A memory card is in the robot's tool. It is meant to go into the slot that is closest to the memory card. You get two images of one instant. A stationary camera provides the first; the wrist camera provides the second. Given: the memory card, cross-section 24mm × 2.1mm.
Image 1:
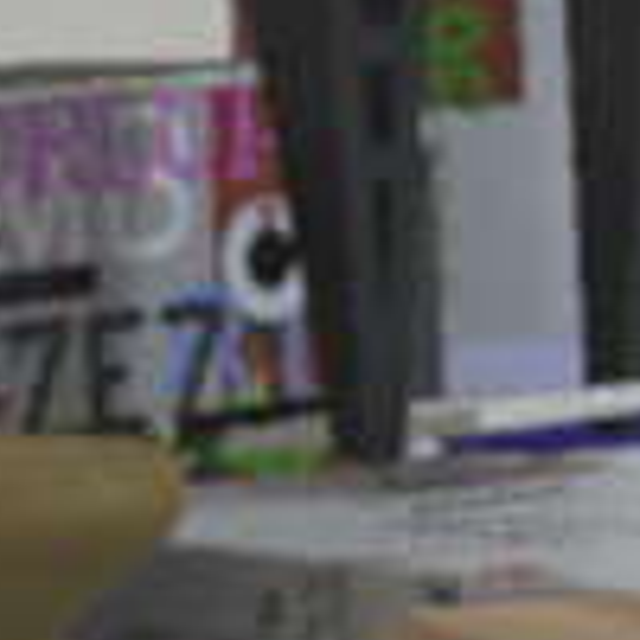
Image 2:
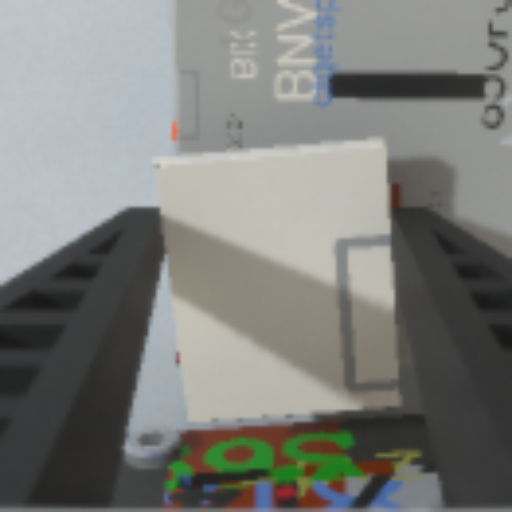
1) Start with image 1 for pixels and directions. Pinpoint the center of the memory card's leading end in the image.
(323, 429)

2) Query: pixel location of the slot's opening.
(277, 417)

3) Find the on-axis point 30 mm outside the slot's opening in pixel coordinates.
(510, 431)

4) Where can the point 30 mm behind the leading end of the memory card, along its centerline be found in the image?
(560, 408)

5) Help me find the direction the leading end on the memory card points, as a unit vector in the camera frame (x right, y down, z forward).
[-0.61, 0.10, 0.79]

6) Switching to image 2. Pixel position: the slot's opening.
(285, 474)

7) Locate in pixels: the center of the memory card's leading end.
(294, 411)

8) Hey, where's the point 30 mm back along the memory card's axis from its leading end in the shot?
(271, 168)

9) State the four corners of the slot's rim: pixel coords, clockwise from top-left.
(178, 475), (393, 459), (395, 473), (176, 489)

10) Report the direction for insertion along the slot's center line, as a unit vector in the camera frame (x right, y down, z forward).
[0.08, 0.94, 0.33]

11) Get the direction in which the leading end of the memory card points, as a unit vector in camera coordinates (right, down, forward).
[0.09, 0.90, 0.42]

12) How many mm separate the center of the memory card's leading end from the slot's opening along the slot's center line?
7.7 mm

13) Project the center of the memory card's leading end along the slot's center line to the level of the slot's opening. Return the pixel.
(299, 470)

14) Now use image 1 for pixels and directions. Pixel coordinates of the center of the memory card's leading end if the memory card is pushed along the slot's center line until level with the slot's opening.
(265, 425)

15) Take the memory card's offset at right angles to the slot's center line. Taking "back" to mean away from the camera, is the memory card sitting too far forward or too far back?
too far forward

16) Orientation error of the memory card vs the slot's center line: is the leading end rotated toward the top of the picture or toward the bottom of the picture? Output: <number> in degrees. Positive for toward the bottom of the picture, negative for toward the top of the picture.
6

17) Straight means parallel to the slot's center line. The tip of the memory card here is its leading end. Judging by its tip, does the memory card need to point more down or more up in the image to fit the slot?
up

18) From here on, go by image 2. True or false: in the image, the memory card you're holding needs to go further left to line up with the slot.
True

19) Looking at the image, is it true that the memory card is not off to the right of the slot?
No

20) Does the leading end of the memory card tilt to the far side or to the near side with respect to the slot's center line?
far side

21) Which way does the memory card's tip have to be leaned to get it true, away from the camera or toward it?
Toward
